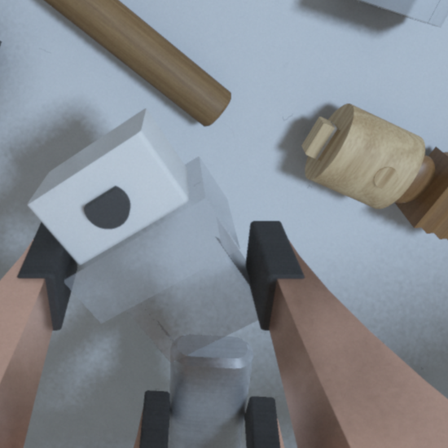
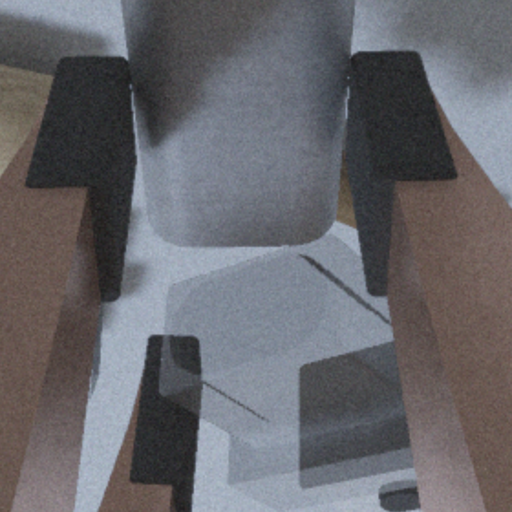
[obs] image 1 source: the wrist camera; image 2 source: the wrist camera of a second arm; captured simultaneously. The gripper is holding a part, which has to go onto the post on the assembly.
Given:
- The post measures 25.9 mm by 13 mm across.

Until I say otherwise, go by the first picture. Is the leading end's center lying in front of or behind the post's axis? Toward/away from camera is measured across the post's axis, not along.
In front

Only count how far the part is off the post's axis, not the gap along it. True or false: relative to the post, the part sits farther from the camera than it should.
False

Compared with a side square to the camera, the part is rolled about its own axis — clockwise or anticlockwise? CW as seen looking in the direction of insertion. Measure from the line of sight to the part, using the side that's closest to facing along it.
Clockwise

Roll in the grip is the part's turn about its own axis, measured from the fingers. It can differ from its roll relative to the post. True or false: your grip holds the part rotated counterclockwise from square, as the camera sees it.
False

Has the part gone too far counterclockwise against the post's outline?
Yes

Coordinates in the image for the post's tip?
[212, 346]

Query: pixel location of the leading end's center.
[215, 318]

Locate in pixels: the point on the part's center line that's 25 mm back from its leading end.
[166, 255]

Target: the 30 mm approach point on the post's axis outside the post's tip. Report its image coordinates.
[218, 268]

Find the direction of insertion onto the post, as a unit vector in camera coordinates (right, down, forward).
[-0.01, 0.87, 0.50]

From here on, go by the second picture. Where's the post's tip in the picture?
[242, 215]

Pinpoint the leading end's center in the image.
[245, 313]

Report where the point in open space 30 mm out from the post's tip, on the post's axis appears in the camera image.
[244, 329]

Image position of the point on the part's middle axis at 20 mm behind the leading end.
[317, 364]

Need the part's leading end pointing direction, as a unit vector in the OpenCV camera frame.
[-0.57, -0.56, -0.60]

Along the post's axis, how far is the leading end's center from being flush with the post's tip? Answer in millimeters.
16.5 mm

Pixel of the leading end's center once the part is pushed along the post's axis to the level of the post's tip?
[244, 248]

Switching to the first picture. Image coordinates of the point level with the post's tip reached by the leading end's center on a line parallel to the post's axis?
[211, 359]

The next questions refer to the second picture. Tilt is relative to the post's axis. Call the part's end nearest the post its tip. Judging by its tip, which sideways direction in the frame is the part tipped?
Left
